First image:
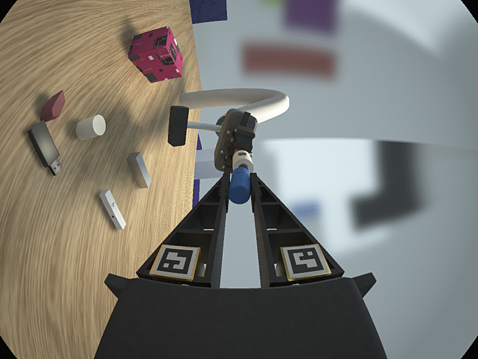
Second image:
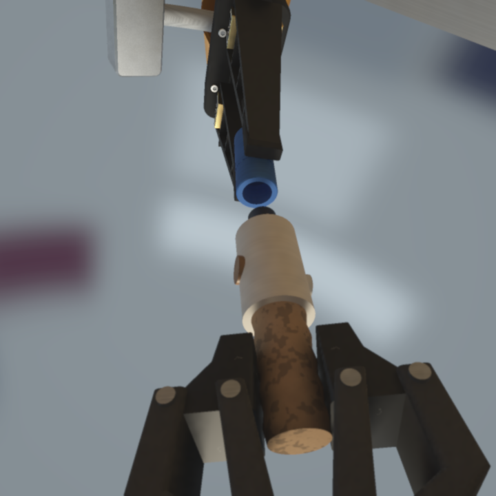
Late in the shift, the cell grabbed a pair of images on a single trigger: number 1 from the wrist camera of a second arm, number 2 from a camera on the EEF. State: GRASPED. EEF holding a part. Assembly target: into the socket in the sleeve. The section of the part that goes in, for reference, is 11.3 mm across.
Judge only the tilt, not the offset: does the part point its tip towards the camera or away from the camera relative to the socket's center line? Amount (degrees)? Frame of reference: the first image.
1 degree towards

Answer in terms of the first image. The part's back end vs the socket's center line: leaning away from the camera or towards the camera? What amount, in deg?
1 degree away

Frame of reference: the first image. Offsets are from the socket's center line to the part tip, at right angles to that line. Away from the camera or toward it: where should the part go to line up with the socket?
Toward it

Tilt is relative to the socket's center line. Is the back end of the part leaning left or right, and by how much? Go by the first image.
Left, 5°

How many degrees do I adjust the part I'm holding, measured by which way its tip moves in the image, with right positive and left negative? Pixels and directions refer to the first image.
-5°
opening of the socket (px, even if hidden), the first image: (241,175)
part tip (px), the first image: (244,172)
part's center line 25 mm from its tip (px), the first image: (242,164)
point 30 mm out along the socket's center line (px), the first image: (242,164)
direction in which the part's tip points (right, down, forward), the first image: [0.04, 0.39, -0.92]
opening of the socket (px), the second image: (257,193)
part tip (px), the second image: (261,216)
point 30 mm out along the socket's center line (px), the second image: (262,247)
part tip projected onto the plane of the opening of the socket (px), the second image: (260,198)
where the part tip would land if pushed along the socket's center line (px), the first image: (243,177)
